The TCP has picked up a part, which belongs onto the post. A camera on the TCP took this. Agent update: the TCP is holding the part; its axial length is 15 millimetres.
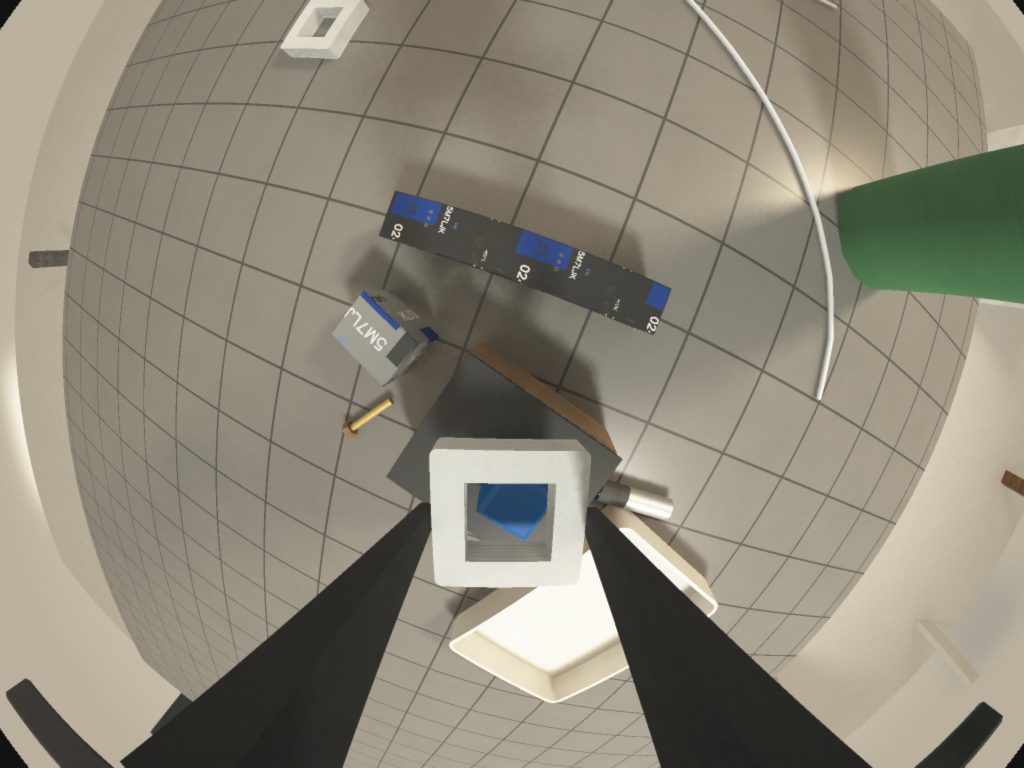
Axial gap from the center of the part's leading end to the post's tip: 1.3 cm
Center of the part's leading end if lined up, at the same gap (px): (518, 519)
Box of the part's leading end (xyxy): [436, 436, 580, 562]
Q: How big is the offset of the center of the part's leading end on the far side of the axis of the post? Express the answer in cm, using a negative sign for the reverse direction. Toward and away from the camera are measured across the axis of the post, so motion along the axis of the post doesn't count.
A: -0.6
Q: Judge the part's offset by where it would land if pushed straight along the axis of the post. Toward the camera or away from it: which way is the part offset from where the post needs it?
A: Toward
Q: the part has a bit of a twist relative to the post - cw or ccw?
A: ccw
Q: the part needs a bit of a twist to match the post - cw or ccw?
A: cw
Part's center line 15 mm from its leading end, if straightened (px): (507, 523)
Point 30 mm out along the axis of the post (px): (521, 541)
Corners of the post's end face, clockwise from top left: (511, 473), (552, 500), (523, 537), (482, 512)
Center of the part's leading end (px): (507, 505)
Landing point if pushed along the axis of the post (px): (506, 493)
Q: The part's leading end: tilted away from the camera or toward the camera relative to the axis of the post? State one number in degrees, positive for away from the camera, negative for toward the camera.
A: -1
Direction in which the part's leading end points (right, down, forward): [-0.07, -0.08, 0.99]
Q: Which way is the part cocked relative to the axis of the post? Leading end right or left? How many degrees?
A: Left, 2°
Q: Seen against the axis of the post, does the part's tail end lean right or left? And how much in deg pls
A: Right, 2°
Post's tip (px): (517, 506)
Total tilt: 2°
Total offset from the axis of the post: 0.7 cm
